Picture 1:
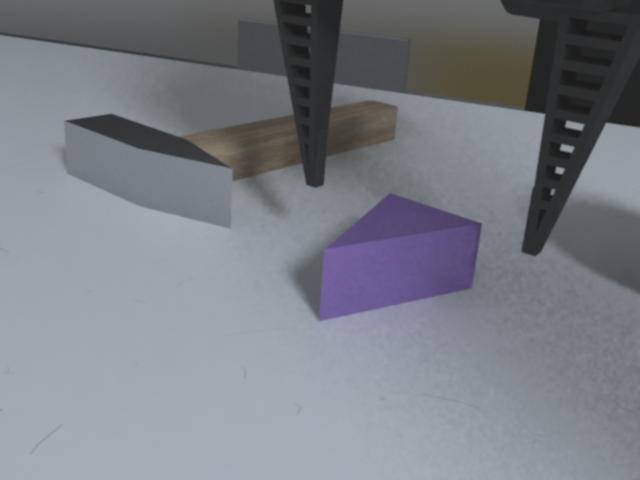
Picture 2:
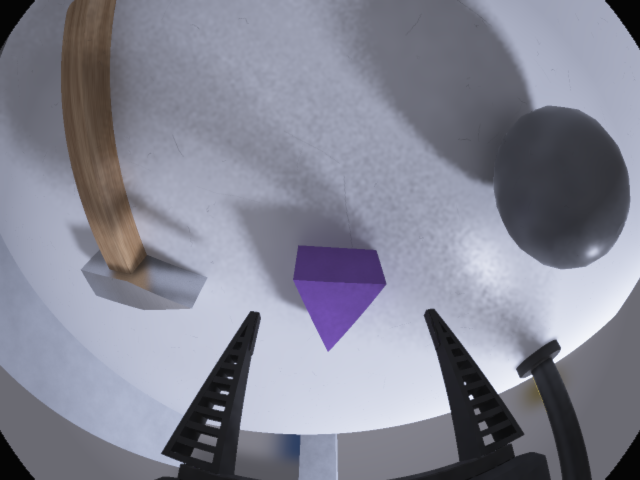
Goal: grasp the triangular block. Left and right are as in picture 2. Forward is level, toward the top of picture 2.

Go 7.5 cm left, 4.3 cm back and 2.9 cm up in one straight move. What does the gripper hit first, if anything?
Nothing
